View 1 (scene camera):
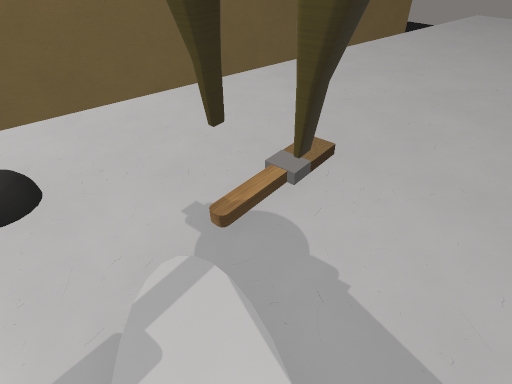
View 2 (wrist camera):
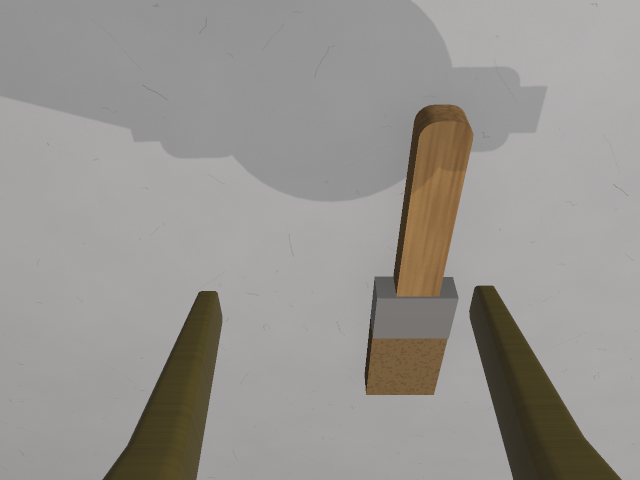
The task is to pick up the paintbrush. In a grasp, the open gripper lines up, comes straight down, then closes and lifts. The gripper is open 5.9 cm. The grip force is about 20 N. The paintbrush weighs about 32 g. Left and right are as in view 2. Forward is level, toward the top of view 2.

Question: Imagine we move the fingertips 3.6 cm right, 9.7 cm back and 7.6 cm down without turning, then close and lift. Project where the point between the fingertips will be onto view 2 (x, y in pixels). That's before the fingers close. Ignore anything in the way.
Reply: [412, 326]

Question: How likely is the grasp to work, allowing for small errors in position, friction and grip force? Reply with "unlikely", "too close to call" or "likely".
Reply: likely
